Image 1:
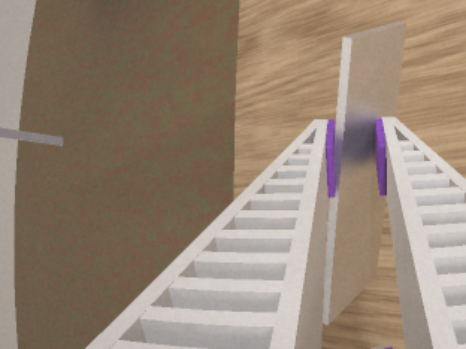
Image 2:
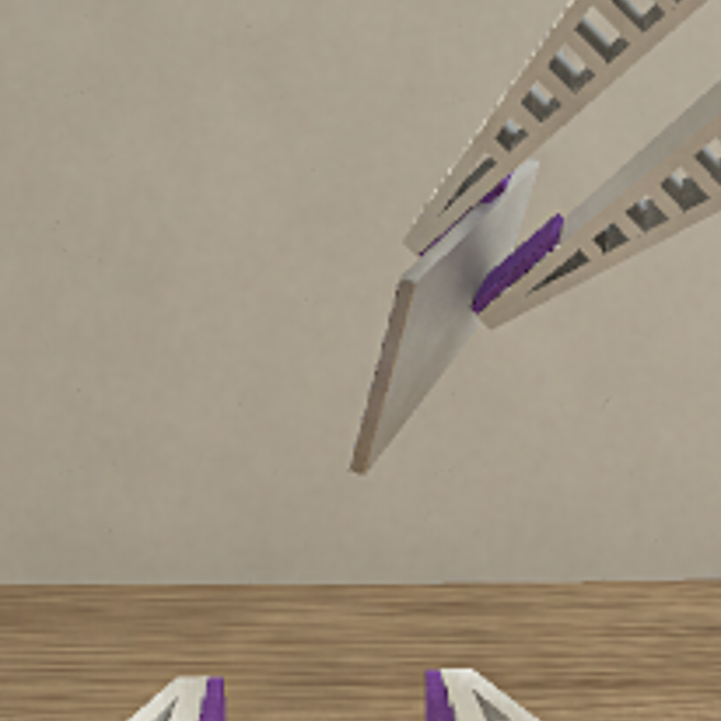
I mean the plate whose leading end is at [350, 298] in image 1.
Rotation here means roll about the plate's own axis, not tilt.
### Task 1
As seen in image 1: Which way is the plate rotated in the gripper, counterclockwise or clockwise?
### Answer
Clockwise
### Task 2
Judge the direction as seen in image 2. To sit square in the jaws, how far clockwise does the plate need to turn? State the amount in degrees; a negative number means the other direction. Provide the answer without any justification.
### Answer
31
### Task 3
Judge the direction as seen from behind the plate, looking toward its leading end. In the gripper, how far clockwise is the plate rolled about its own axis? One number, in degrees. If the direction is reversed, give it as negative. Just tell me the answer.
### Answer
31
